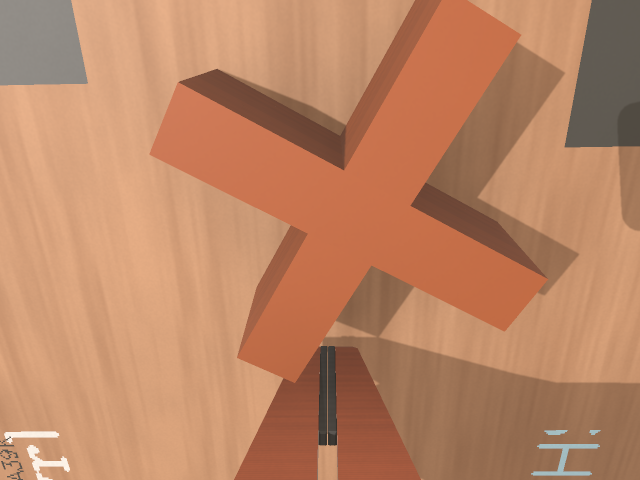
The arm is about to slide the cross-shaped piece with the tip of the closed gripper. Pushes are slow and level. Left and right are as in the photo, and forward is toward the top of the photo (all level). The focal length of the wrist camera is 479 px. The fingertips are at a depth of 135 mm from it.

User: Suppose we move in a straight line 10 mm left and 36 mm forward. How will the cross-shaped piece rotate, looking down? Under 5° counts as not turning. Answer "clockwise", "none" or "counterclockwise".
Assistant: clockwise

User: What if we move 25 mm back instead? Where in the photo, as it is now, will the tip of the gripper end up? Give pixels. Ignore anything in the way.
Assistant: [327, 419]
